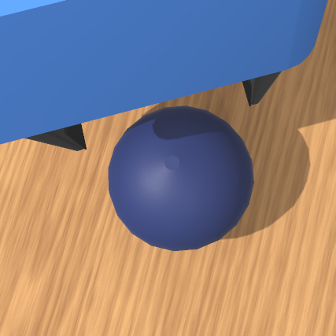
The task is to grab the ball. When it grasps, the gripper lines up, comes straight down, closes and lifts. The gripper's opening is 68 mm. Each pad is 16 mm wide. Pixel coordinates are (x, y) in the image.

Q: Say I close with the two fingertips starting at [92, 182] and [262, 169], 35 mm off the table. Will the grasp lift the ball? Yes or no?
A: Yes
